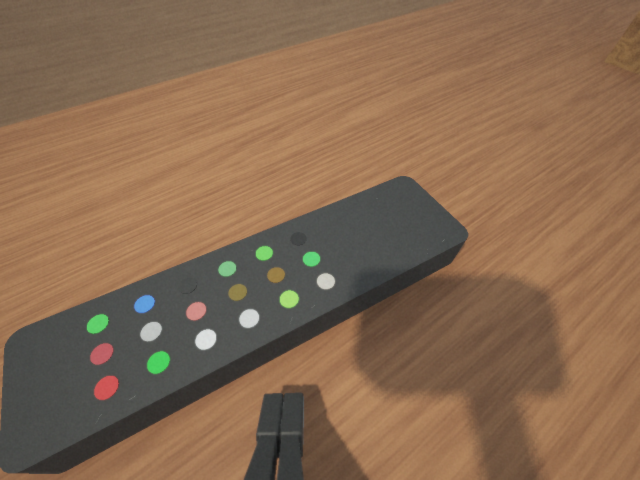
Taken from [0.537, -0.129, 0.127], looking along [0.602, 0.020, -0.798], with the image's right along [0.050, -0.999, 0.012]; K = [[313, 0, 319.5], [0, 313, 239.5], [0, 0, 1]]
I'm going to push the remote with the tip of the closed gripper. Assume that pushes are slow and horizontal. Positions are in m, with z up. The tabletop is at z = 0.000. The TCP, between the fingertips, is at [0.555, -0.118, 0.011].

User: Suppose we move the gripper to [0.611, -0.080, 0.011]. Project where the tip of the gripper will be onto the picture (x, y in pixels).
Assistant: [213, 258]

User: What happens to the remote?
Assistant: It slides, and turns clockwise by about 30° (seen from above).

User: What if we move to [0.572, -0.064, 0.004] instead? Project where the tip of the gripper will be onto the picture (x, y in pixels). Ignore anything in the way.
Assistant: [152, 350]
